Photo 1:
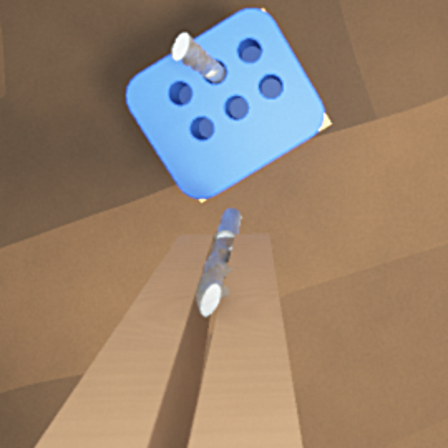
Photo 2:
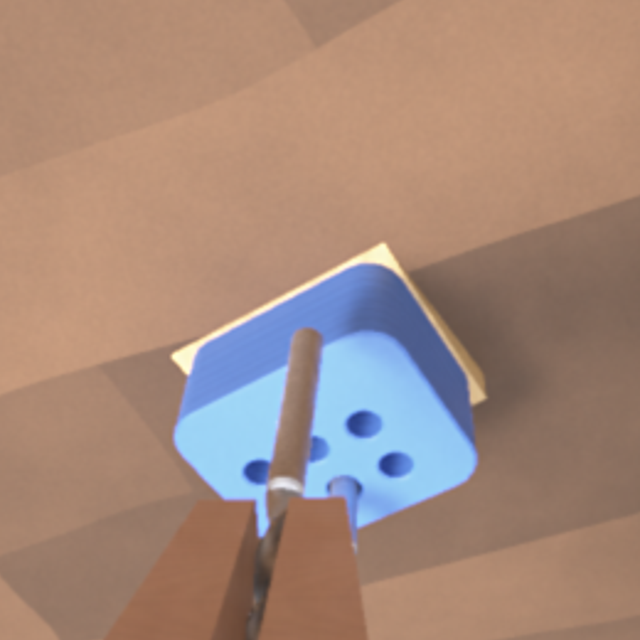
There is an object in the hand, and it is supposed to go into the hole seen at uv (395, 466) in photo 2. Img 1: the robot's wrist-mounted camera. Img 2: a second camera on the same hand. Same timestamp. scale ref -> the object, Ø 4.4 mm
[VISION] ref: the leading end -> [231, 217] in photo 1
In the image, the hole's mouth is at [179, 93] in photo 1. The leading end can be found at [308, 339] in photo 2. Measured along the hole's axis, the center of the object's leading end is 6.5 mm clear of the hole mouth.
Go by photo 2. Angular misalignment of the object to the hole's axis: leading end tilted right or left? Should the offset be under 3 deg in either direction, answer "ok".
ok

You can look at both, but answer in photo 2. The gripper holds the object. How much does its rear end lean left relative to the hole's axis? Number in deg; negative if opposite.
2

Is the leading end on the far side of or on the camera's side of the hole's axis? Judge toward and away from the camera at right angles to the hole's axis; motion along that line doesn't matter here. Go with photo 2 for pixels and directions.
Camera's side

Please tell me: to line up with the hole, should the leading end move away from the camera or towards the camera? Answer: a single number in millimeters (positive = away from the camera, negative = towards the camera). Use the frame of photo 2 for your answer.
28.2

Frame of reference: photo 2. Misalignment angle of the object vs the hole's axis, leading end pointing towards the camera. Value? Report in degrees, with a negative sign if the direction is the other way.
0
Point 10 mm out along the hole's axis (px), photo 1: [172, 91]
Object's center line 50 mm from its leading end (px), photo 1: [219, 266]
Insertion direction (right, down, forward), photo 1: [-0.03, -0.15, 0.99]
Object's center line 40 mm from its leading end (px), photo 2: [275, 553]
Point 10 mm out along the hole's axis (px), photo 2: [396, 510]
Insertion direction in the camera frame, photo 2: [-0.01, -0.66, 0.75]
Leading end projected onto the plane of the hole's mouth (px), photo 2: [310, 312]
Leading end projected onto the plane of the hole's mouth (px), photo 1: [233, 212]

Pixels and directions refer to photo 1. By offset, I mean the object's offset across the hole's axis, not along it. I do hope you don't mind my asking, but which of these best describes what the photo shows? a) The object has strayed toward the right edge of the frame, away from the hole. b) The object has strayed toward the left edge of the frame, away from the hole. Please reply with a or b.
a

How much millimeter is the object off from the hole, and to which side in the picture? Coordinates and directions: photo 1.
12.3 mm to the right
